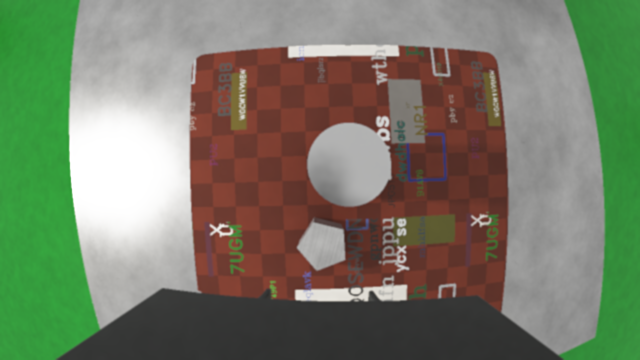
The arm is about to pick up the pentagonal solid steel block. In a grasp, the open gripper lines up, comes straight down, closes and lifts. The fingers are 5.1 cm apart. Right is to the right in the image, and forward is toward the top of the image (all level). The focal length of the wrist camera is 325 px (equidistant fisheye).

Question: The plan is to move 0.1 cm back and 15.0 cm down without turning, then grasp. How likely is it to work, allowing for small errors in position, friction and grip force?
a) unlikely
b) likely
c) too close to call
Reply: b

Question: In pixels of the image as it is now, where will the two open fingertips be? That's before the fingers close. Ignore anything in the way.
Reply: (294, 243) and (346, 244)

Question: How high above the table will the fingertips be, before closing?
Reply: 2.4 cm

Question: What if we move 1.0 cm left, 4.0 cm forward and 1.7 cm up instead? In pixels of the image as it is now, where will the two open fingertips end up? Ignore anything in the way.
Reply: (241, 225) and (352, 229)

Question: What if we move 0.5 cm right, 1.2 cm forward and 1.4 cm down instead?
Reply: (283, 268) and (374, 269)

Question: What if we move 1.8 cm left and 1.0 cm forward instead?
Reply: (237, 277) and (334, 282)

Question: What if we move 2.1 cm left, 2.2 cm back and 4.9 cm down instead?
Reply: (253, 300) and (326, 304)
